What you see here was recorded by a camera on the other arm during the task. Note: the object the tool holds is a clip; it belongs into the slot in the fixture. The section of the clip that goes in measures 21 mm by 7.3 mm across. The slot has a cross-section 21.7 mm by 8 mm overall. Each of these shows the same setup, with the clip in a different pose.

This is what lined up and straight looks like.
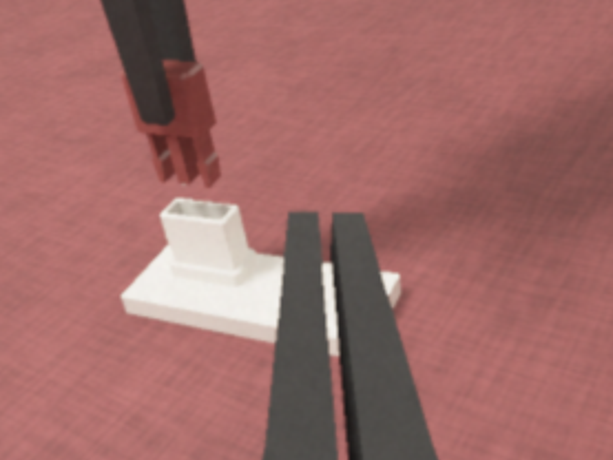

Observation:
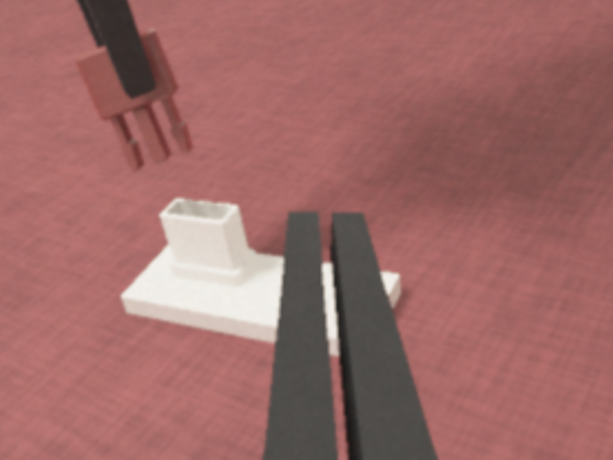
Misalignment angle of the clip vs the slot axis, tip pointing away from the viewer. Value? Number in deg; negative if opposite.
-17

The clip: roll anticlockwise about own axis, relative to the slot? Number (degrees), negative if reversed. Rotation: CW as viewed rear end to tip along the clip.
25

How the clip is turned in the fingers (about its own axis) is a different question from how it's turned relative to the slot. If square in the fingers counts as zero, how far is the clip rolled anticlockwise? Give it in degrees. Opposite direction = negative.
-25

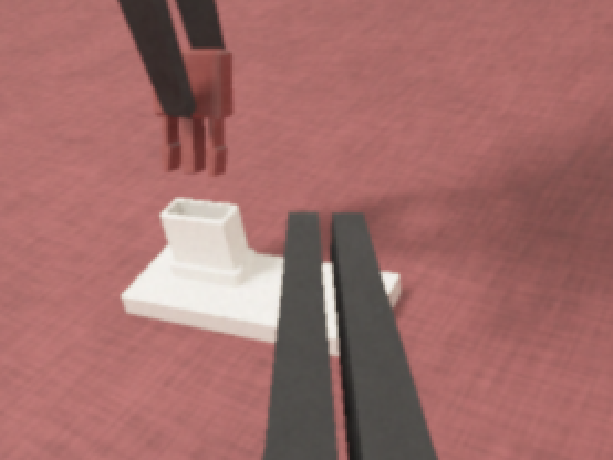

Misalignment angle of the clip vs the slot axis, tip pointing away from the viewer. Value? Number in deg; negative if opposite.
-17

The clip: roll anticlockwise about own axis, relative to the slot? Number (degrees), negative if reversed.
1

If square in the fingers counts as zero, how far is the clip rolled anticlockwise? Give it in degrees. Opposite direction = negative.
1

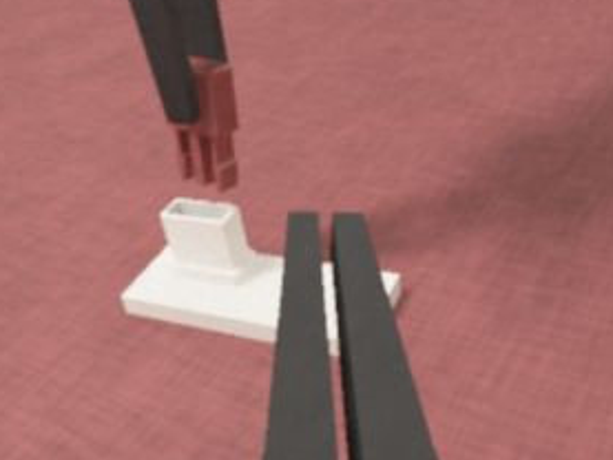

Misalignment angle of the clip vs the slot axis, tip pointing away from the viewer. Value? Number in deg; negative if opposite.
-6

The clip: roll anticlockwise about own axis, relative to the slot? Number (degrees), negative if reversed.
-16

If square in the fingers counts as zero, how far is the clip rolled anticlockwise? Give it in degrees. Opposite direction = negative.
-16

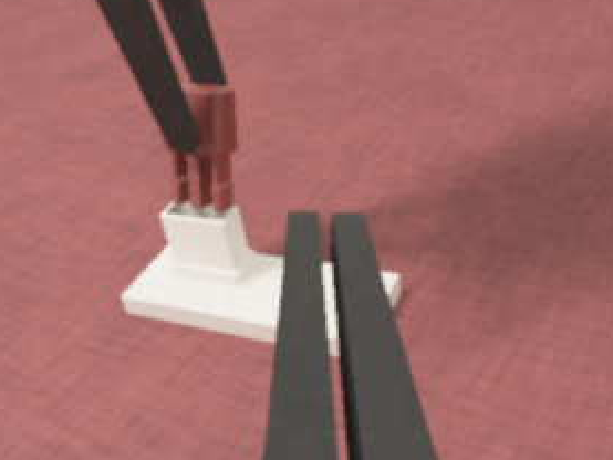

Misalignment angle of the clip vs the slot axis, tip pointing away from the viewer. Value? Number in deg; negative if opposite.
-14

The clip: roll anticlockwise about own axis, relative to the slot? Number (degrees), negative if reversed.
-8

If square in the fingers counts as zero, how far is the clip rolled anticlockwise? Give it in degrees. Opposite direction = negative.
-7

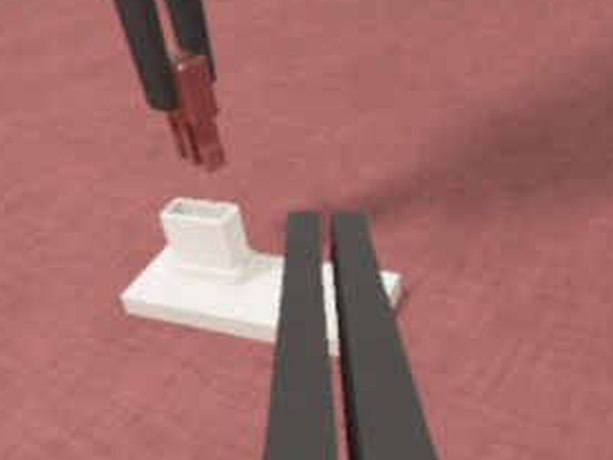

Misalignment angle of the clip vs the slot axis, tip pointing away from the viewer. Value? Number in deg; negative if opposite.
-1

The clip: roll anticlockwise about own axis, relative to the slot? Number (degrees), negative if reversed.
-25

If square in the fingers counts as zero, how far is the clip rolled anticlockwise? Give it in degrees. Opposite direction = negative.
-14

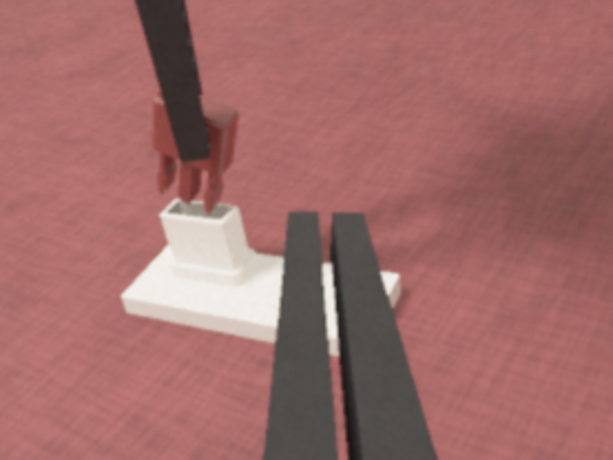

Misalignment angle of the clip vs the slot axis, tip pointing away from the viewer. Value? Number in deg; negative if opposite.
17

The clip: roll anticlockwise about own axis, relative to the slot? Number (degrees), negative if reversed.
1

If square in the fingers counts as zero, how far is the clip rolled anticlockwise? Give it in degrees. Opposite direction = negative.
-30

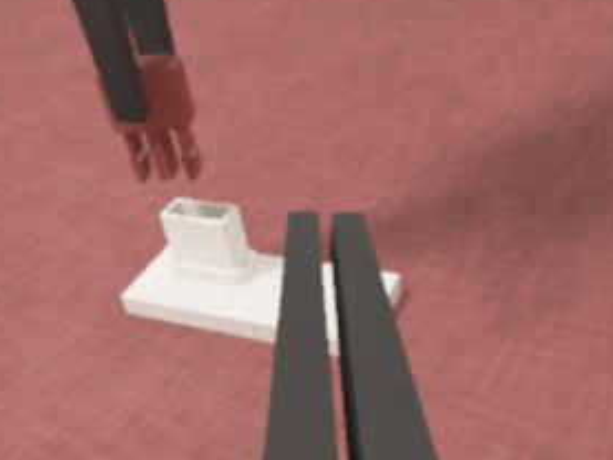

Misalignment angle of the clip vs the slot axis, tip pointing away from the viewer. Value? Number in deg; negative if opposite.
2

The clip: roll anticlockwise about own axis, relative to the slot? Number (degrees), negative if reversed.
13

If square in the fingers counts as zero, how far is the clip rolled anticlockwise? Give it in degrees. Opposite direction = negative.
13
